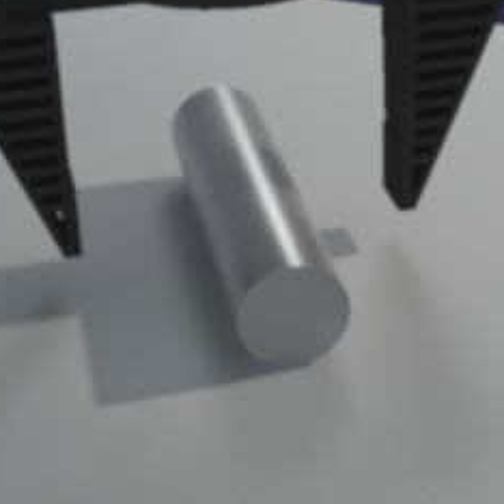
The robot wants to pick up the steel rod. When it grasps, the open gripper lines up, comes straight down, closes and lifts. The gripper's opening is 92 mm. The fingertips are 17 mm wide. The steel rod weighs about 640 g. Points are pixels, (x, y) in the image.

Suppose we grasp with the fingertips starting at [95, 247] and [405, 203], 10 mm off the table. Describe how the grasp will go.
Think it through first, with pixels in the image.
Way in: clear.
The fingers overlap it by 19 mm from their tips.
Width at the pads: 29 mm
Once gripped, the pads press on it head-on.
Weight: about 640 g
Center of mass: [251, 212], 1 mm horizontally from the middle of where it's gripped
The pads can hold that.
Answer: It's held firmly, and lifts cleanly.
